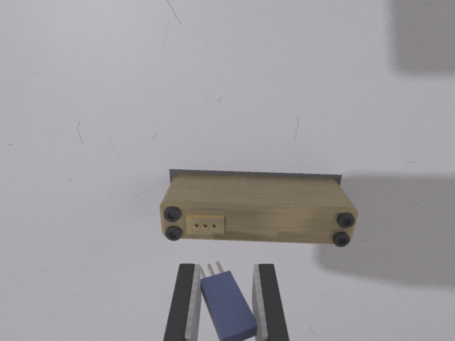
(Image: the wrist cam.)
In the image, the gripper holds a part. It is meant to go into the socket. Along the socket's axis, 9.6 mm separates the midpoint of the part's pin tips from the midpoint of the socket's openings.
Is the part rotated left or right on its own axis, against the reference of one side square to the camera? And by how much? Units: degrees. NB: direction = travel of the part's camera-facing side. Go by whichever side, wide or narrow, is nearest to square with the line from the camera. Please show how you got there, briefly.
Across its leading end, its midline runs from (198, 268) to (218, 262)
Square to the camera, that would run from (198, 270) to (218, 260)
So it's rolled about 16° right
Answer: right, 16°
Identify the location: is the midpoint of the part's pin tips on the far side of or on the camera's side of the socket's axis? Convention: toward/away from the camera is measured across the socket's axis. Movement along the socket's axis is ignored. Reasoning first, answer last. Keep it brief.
Leading end at (208, 265), socket at (205, 226)
Gap along the axis ≈ 9.6 mm
Pushed straight in, it lands at (210, 248)
Its miss has a component of 20.9 px away from the camera
Scale that way ≈ 1.99 px/mm
Offset = 20.9 / 1.99 = 10.5 mm
Answer: far side
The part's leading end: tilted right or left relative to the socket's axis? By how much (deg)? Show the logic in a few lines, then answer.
Leading end at (208, 265)
30 mm back along its center line: (240, 336)
If it were straight, that would be at (198, 340)
The difference has a component of 41.6 px right
At about 3.44 px/mm, that's 41.6 / 3.44 = 12.1 mm
Its rear end leans asin(12.1 / 30) = 24° that way, so its leading end points left
Answer: left, 24°
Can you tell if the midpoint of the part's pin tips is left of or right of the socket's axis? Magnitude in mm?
right, 3.6 mm
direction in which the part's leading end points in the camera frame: [-0.38, -0.44, 0.82]
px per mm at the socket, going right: 2.5
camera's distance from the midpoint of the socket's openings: 11.3 cm
